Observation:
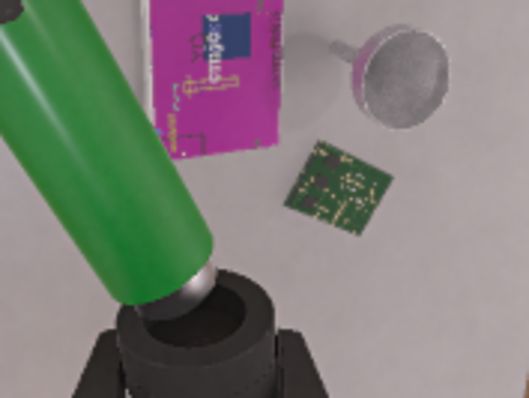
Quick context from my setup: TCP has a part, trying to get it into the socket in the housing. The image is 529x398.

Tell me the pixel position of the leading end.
(176, 289)
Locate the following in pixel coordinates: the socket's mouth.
(194, 313)
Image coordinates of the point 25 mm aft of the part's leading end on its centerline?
(105, 174)
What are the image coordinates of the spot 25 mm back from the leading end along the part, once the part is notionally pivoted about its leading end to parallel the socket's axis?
(159, 159)
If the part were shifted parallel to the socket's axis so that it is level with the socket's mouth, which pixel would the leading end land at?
(178, 302)
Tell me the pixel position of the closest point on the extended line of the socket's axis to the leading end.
(192, 300)
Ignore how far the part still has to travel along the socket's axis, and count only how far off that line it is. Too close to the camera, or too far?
Too far.
